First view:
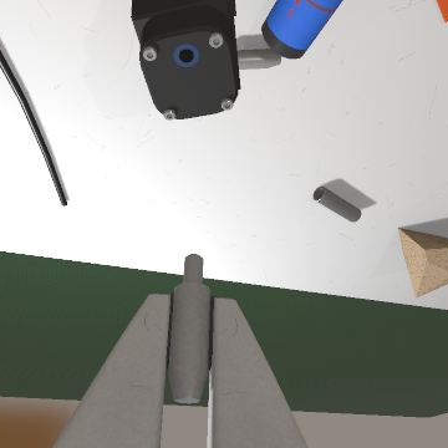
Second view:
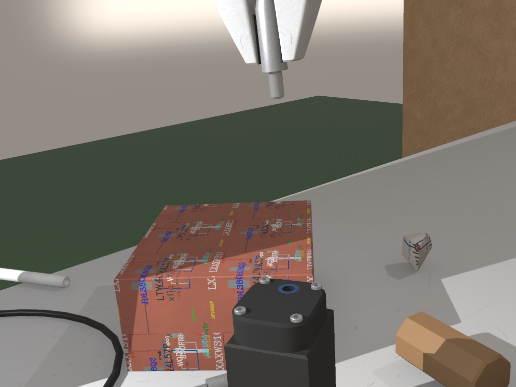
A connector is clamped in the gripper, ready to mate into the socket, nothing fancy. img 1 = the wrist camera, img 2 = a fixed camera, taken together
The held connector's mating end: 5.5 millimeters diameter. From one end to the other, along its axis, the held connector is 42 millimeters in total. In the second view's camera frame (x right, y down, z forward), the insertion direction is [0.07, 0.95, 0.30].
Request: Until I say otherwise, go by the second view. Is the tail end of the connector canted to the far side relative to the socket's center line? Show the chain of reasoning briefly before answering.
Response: If it were straight, the connector would be seen about 81° from end-on
It's seen about 84° from end-on
Its tail end leans 84 - 81 = 3° to the far side, so its tip points to the near side
Final answer: Yes
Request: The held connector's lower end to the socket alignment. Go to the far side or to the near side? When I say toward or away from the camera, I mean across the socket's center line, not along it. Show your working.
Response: The second view: tip at (277, 98), socket at (288, 288)
The first view: tip at (194, 257), socket at (186, 55)
Let g be the gap along the axis, d the offset away from the second view's camera, and s the offset to the right in the second view
s ≈ 0.0 mm
In the second view it looks 75.6 mm out along the axis: 0.89 g + 0.45 d = 75.6
In the first view it looks 52.4 mm out along the axis: 0.59 g - 0.69 d - 0.42 s = 52.4
Solving: g = 86.1 mm, d = -2.3 mm
Final answer: Far side
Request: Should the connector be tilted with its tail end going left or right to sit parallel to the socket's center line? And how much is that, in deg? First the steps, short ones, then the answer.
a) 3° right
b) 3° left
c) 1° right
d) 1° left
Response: Tip at (277, 98)
30 mm back along its center line: (269, 21)
If it were straight, that would be at (273, 20)
The difference has a component of 4.0 px left
At about 2.58 px/mm, that's 4.0 / 2.58 = 1.6 mm
Its tail end leans asin(1.6 / 30) = 3° that way, so its tip points right
Final answer: a
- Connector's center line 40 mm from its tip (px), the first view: (187, 392)
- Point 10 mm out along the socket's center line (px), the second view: (287, 268)
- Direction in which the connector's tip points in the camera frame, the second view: [0.12, 0.96, 0.26]
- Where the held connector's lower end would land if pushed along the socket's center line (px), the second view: (288, 290)
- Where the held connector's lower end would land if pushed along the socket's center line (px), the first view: (189, 60)
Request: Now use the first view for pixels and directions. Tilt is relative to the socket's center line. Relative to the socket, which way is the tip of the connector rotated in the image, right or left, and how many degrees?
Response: Right, 4 degrees
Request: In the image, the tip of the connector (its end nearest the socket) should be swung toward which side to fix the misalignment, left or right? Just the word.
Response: left
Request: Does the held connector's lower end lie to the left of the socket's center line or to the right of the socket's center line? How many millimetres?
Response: Right, 1.1 mm
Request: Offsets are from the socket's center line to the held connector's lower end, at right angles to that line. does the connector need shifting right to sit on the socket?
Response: no
